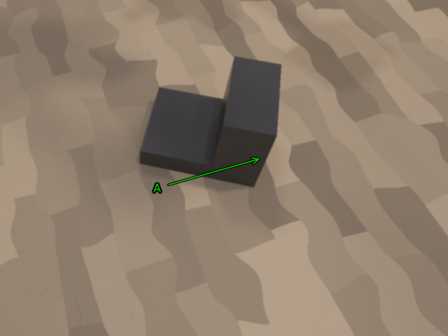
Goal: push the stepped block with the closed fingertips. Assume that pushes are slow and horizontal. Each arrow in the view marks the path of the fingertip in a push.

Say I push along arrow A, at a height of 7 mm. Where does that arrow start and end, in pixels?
From [168, 184] to [258, 159]

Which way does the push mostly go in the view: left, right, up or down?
right

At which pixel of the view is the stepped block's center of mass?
[225, 124]

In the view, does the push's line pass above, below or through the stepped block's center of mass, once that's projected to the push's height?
Below it

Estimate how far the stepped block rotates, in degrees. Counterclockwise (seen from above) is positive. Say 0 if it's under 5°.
20
